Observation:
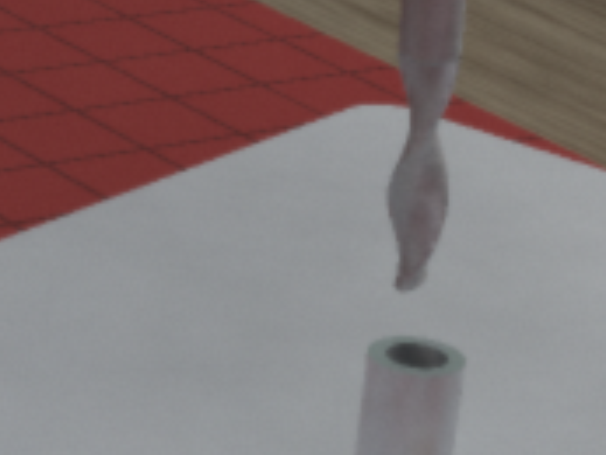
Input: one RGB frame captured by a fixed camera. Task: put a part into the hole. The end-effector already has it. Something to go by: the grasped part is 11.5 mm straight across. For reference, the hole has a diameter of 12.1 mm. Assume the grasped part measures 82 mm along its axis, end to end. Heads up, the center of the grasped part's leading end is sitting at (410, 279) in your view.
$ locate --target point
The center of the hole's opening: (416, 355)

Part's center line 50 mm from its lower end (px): (431, 30)
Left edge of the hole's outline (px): (385, 351)
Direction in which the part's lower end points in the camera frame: [-0.10, 0.86, 0.50]
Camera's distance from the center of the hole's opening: 58.9 cm
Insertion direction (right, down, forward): [-0.15, 0.90, 0.42]
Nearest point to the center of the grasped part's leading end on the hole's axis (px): (426, 283)
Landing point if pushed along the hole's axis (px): (401, 351)
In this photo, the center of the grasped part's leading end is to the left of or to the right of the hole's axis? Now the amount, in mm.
Left, 3.0 mm
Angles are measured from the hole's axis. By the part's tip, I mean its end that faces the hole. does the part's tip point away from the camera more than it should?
yes
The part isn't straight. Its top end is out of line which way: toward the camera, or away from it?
toward
